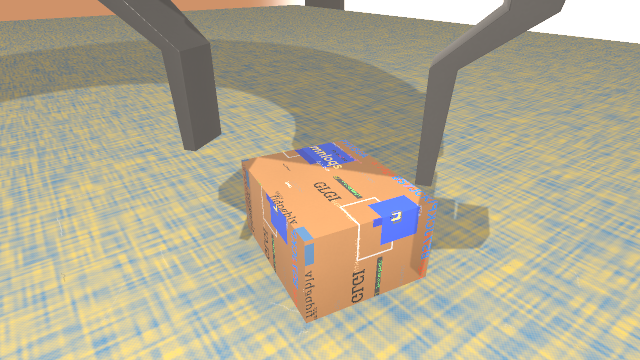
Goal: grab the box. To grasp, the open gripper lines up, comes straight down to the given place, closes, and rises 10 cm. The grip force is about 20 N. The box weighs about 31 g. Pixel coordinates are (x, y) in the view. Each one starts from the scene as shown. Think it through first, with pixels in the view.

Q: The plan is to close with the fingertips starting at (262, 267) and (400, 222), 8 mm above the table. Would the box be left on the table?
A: Way in: clear.
The fingers overlap it by 27 mm from their tips.
Width at the pads: 52 mm
Once gripped, the pads press on it head-on.
Weight: about 31 g
Center of mass: (329, 215), 7 mm horizontally from the middle of where it's gripped
The pads can hold that.
Answer: No.

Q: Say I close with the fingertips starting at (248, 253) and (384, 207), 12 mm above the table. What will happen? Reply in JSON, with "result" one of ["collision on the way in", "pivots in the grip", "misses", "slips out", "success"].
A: Way in: clear.
The fingers overlap it by 23 mm from their tips.
Width at the pads: 53 mm
Once gripped, the pads press on it head-on.
Weight: about 31 g
Center of mass: (329, 215), 1 mm horizontally from the middle of where it's gripped
The pads can hold that.
Answer: {"result": "success"}

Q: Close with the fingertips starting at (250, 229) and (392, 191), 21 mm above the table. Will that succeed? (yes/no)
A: Way in: clear.
The fingers overlap it by 14 mm from their tips.
Width at the pads: 52 mm
Once gripped, the pads press on it head-on.
Weight: about 31 g
Center of mass: (329, 215), 1 mm horizontally from the middle of where it's gripped
The pads can hold that.
Answer: yes
